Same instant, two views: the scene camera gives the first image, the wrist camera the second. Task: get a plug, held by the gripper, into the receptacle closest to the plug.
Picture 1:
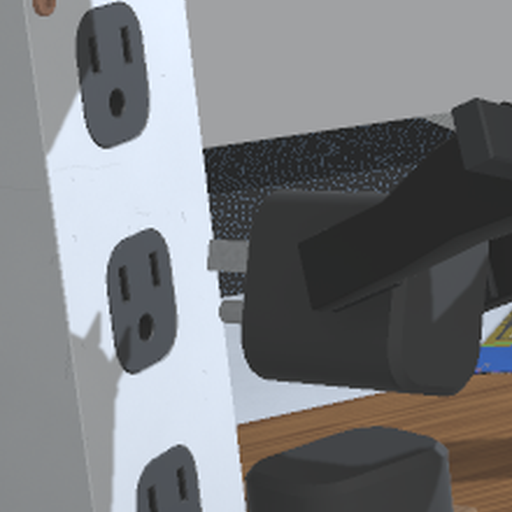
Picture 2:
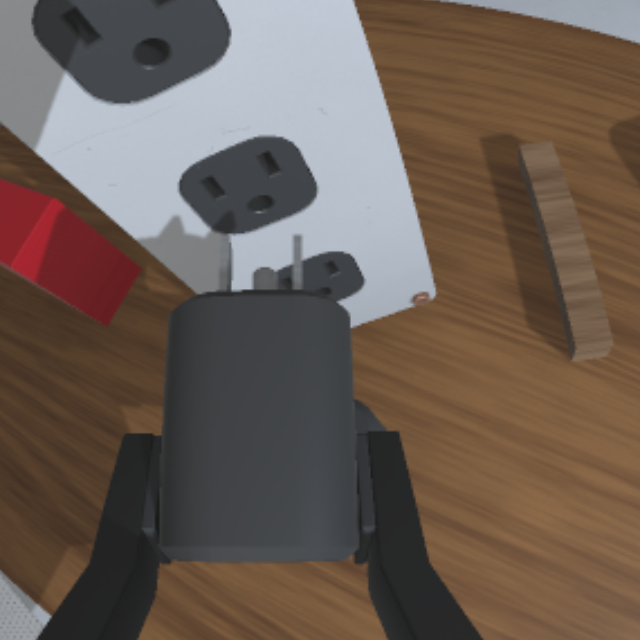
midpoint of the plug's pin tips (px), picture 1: (227,282)
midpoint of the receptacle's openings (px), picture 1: (143,301)
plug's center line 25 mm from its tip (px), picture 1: (321,288)
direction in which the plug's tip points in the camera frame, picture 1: [-0.80, -0.05, 0.60]
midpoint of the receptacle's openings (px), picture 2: (250,190)
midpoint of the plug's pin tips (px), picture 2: (263,256)
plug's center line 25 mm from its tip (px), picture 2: (262,382)
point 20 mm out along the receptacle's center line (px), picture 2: (269,264)
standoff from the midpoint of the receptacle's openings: 2.05 cm
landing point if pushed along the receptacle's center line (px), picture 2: (244,179)
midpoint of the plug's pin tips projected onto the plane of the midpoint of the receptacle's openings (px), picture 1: (141,282)
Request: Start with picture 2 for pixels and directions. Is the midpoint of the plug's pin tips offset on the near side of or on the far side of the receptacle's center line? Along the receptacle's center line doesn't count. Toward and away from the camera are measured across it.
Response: near side
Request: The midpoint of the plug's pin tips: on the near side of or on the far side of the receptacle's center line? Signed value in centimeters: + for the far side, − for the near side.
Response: -0.39
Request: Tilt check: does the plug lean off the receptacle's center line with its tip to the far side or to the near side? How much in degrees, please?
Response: 3° to the near side
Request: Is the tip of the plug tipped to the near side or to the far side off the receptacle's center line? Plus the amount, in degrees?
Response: 3° to the near side
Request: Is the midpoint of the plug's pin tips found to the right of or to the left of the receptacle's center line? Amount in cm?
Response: 0.07 cm left
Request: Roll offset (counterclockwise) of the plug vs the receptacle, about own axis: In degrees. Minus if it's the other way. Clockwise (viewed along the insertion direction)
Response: -19
